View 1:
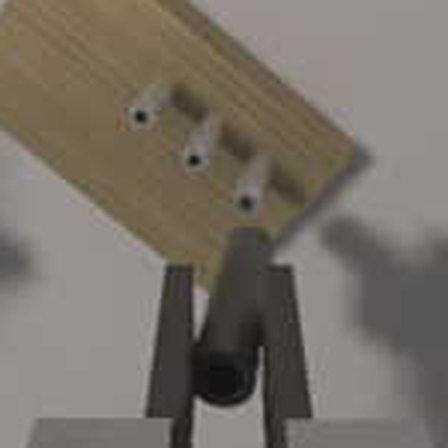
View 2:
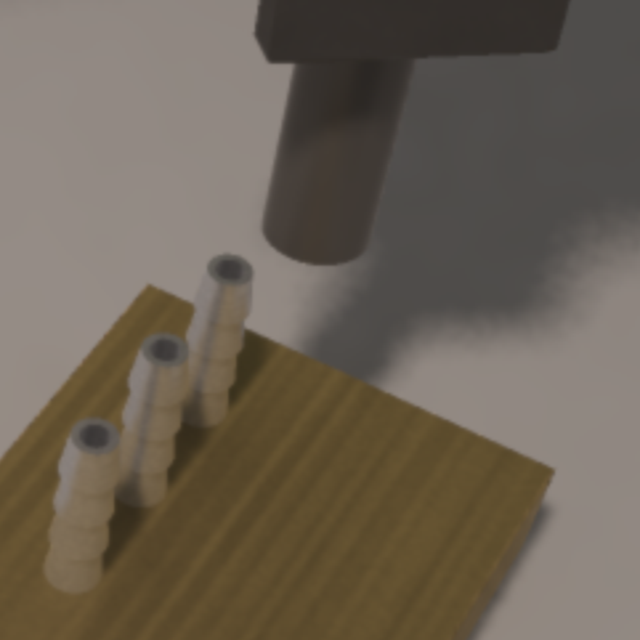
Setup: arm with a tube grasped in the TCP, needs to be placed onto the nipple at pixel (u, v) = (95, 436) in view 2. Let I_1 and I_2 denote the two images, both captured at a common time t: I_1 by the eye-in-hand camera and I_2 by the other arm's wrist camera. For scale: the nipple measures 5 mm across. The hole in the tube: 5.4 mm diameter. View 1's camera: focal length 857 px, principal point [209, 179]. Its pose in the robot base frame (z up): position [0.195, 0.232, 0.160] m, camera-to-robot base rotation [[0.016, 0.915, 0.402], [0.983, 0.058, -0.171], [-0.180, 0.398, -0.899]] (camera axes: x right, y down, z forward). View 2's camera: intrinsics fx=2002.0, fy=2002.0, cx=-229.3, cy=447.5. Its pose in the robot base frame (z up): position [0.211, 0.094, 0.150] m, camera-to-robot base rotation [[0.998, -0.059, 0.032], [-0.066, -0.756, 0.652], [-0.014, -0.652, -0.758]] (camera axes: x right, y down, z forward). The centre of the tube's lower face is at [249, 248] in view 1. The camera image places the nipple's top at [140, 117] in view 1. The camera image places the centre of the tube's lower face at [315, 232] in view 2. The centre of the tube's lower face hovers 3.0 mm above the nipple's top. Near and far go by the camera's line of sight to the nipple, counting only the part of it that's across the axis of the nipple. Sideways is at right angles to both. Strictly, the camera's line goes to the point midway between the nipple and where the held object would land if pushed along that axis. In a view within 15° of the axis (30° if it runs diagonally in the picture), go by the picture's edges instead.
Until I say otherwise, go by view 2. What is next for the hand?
Swing the tube's back end 2.1° towards the camera, pivoting on its leading end. Move the tube 13.6 mm left and 24.8 mm towards the camera. Then guide it straight on.
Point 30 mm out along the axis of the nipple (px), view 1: [84, 192]
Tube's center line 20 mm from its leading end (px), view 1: [235, 312]
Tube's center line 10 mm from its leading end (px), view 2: [337, 137]
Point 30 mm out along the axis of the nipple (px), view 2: [144, 143]
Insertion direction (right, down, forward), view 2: [0.01, 0.65, 0.76]
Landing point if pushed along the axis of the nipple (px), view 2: [308, 258]
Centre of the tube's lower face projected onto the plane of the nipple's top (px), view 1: [251, 240]
